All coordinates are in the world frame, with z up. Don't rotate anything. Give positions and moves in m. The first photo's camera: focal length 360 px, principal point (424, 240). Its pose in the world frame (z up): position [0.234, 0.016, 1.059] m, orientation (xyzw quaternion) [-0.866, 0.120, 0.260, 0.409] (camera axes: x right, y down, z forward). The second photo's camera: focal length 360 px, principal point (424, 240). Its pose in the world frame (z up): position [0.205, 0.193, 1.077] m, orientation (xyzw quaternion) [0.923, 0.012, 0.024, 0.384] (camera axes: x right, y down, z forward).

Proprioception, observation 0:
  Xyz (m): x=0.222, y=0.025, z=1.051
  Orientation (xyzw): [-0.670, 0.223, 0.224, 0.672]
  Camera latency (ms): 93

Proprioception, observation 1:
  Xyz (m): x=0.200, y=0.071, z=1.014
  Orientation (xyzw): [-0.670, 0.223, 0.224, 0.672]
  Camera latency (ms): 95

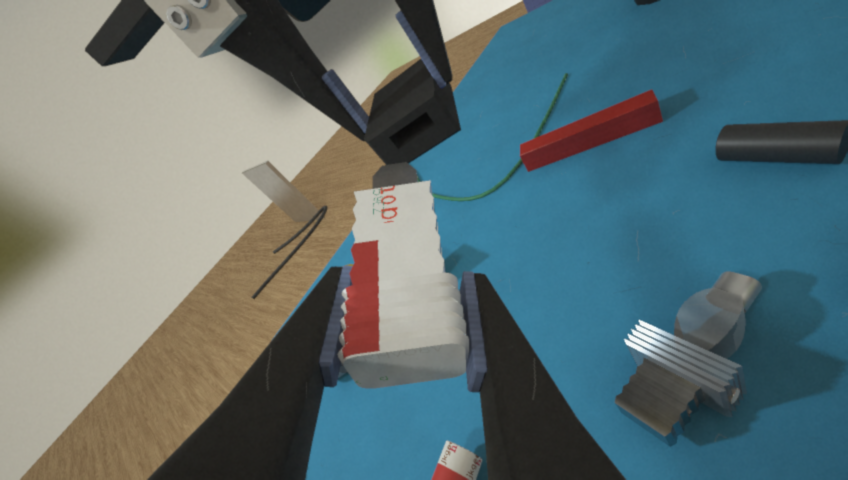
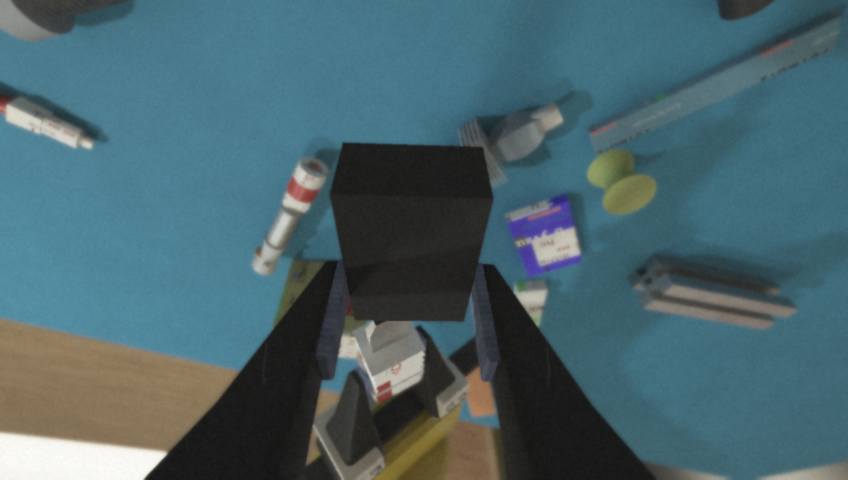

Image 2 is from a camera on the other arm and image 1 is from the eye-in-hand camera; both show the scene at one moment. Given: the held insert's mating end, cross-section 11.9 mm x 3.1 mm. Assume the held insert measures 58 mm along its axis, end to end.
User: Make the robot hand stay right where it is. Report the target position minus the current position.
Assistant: x=0.000, y=0.000, z=0.000
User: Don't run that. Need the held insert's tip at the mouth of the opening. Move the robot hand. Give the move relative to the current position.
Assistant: x=0.007, y=0.011, z=0.002
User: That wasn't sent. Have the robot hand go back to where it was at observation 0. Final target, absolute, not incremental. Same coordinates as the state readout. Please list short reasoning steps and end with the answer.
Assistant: Now at x=0.200, y=0.071, z=1.014
Move by x=0.022, y=-0.046, z=0.037
x: 0.200 + 0.022 = 0.222
y: 0.071 - 0.046 = 0.025
z: 1.014 + 0.037 = 1.051
Answer: x=0.222, y=0.025, z=1.051
